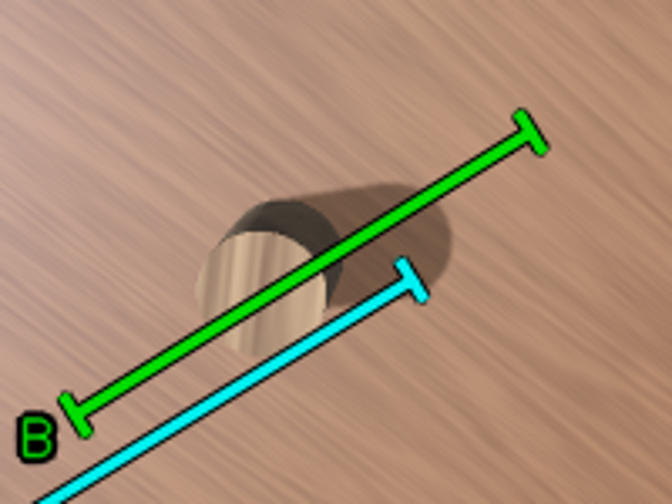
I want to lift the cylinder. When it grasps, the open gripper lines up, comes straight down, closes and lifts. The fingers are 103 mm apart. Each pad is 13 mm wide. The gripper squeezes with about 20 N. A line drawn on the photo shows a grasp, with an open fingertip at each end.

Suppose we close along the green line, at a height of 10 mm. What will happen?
It's held firmly, and lifts cleanly.
